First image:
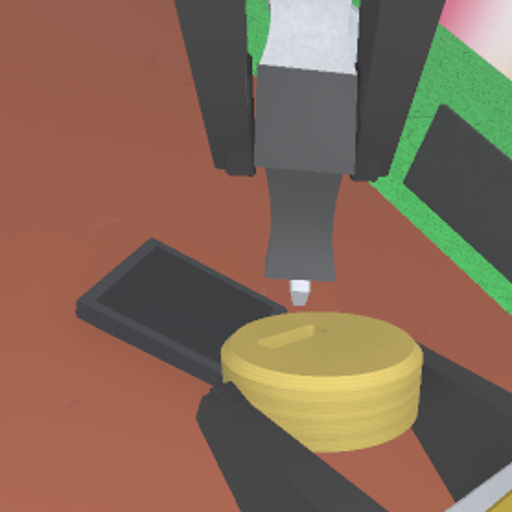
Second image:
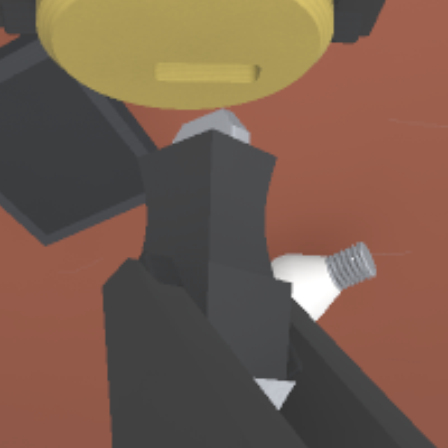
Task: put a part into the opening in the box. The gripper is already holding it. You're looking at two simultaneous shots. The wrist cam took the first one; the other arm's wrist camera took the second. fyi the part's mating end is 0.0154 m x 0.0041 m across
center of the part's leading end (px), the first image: (298, 300)
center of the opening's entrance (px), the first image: (292, 336)
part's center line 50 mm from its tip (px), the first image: (306, 26)
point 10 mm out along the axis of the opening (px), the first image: (291, 292)
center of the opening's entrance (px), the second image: (206, 73)
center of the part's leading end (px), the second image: (207, 119)
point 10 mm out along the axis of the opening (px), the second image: (209, 131)
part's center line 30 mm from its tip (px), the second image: (203, 302)
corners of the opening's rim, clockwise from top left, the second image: (153, 62), (262, 64), (257, 82), (153, 80)
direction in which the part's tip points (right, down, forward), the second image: [0.02, -0.99, 0.10]
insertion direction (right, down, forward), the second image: [-0.04, -1.00, 0.09]
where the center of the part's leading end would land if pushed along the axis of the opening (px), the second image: (205, 67)
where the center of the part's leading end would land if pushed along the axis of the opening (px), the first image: (298, 337)

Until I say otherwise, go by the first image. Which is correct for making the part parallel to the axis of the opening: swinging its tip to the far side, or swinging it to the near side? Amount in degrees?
far side, 2 degrees

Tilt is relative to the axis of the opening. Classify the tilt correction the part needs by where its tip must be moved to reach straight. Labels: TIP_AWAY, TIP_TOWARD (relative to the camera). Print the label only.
TIP_AWAY

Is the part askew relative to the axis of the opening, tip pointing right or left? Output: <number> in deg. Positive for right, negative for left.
-3

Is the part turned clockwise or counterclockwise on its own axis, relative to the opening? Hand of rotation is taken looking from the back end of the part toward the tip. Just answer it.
counterclockwise

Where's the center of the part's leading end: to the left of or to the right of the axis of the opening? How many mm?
right, 1 mm

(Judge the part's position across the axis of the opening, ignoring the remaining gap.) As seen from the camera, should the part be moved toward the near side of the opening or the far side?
far

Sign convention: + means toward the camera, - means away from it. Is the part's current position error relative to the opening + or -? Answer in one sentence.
The error is +.

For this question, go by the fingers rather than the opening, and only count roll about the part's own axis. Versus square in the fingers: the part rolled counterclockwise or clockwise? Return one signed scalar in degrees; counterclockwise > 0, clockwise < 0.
0

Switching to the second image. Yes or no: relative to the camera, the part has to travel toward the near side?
No

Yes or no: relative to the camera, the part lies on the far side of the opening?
No
